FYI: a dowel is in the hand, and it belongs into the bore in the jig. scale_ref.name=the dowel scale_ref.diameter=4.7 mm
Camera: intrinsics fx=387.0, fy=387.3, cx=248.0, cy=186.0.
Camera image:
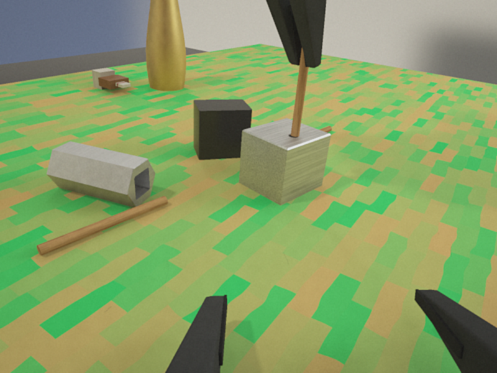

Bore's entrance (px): [293, 135]
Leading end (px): [294, 135]
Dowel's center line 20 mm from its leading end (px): [299, 98]
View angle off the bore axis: 70 degrees
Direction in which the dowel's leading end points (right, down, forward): [-0.07, 0.88, 0.47]
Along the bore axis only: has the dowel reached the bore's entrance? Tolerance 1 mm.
Yes
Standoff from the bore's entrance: 0.1 mm
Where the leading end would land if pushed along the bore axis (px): [294, 135]
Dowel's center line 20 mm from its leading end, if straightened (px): [299, 98]
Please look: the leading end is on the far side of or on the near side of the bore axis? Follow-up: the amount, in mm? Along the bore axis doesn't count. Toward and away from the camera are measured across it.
0.8 mm to the far side
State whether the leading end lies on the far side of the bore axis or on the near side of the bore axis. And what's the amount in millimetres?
0.8 mm to the far side
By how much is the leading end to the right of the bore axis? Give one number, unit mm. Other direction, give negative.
0.8
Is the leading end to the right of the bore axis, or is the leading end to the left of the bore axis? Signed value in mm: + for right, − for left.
0.8
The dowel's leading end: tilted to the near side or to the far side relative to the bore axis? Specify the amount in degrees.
0 degrees
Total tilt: 0 degrees
